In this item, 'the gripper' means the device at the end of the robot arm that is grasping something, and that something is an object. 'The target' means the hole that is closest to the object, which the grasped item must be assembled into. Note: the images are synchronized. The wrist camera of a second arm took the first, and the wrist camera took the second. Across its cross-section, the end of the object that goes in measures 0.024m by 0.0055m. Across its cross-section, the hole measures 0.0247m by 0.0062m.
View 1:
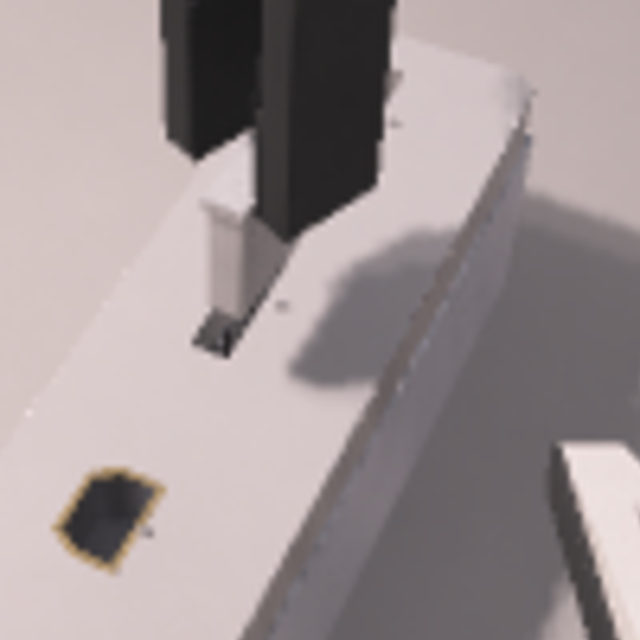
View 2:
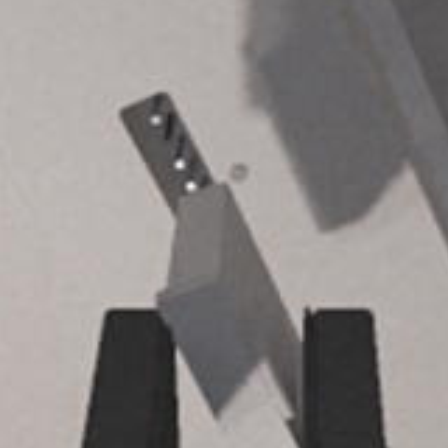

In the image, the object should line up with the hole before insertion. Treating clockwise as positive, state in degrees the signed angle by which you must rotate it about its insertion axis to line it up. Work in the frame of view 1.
-2°
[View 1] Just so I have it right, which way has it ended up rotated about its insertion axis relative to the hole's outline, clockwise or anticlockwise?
Clockwise
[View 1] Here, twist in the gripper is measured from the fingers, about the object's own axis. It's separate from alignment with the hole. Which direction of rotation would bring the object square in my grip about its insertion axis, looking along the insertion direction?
Clockwise
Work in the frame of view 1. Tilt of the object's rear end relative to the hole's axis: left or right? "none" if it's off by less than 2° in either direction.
none
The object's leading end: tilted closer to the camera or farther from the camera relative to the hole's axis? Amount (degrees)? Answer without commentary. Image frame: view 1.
Closer, 1°
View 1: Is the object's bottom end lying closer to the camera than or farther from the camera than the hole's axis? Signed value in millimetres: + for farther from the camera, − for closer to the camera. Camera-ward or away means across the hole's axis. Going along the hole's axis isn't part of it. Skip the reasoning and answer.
-6
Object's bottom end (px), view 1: [266, 255]
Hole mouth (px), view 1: [246, 292]
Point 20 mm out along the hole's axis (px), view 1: [248, 201]
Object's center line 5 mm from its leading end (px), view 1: [266, 231]
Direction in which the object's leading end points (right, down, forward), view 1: [0.01, 0.69, 0.72]
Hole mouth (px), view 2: [190, 192]
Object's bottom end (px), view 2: [247, 283]
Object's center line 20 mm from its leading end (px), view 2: [240, 391]
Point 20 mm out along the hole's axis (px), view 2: [181, 283]
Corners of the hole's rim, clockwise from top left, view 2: [115, 110], [166, 89], [261, 269], [213, 288]
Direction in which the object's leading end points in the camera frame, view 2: [0.01, -0.55, 0.83]
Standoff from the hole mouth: 16 mm
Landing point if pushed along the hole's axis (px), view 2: [249, 210]
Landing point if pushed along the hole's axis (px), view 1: [263, 327]
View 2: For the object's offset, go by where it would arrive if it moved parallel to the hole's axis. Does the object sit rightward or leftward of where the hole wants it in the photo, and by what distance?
Rightward, 7 mm
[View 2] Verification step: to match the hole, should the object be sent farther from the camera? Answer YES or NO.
NO
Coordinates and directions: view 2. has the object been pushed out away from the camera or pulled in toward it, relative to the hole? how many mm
pushed out away from the camera, 2 mm
